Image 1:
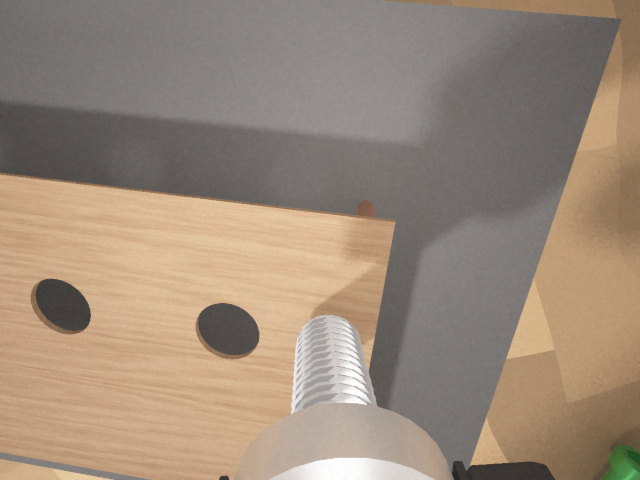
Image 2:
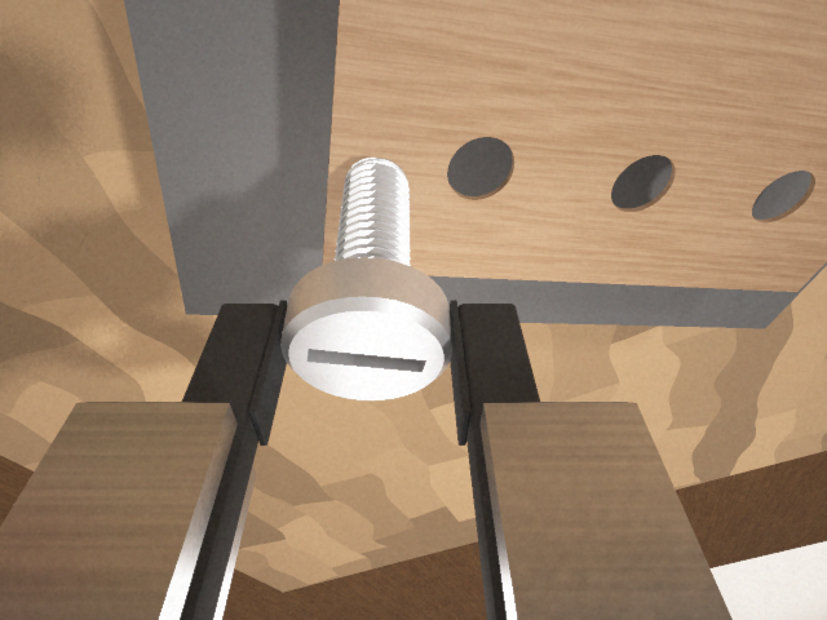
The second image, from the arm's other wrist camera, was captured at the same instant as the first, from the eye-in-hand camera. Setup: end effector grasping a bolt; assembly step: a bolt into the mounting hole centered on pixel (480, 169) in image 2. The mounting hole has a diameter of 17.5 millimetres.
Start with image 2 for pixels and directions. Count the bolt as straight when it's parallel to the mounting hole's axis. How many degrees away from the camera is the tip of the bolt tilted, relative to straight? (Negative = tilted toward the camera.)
-2°
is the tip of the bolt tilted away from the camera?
no
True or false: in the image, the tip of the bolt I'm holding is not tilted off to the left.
True
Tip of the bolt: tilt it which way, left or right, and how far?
9° to the left
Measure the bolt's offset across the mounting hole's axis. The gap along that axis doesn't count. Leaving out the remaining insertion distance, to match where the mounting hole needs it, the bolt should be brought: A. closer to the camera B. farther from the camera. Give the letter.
B
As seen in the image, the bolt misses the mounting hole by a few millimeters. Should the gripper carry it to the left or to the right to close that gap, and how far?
To the right, 25.6 mm
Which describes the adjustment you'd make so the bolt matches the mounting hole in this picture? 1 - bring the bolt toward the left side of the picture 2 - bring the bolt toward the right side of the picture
2
